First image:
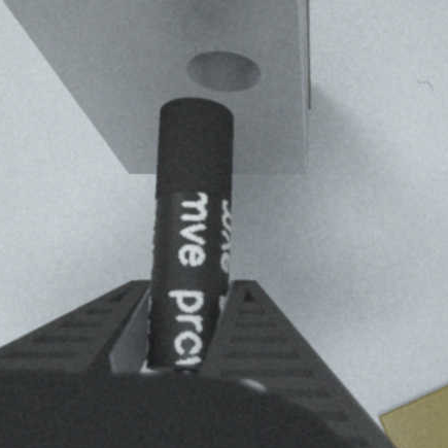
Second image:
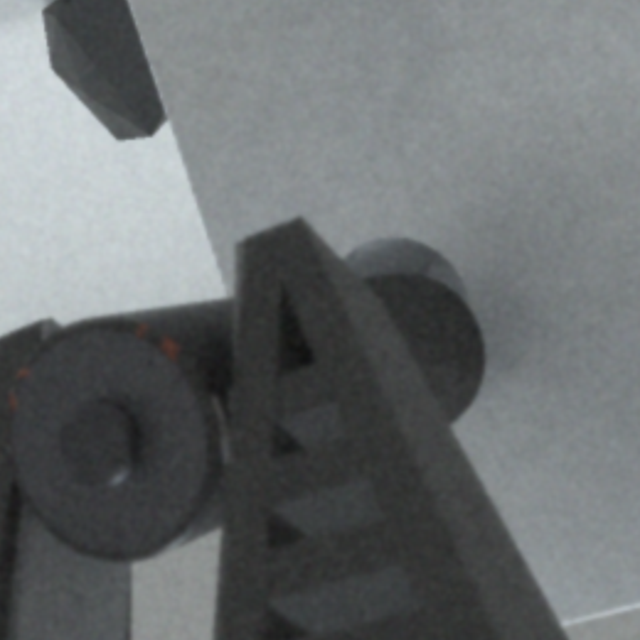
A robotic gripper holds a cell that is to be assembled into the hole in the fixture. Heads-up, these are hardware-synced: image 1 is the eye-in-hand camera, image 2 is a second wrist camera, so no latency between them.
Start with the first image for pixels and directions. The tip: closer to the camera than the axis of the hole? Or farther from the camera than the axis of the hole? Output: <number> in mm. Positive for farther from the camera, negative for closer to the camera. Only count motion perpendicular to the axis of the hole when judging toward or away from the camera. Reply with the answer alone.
-3.2
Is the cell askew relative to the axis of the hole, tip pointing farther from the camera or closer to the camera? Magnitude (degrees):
0.0 degrees
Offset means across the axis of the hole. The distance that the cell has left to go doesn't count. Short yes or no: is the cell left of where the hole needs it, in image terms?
Yes
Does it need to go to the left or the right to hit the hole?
right
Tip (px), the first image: x=197, y=114
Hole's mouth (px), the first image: x=224, y=72
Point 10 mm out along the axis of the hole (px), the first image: x=222, y=117
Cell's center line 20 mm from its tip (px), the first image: x=193, y=211
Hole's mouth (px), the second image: x=394, y=316
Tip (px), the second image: x=407, y=354
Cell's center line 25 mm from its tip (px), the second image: x=288, y=389
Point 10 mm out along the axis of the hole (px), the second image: x=354, y=325
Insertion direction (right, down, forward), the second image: [0.42, -0.08, 0.90]
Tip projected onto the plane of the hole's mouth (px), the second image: x=449, y=342
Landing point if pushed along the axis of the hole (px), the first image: x=199, y=61
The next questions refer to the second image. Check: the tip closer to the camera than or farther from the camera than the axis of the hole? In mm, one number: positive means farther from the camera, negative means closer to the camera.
-4.7
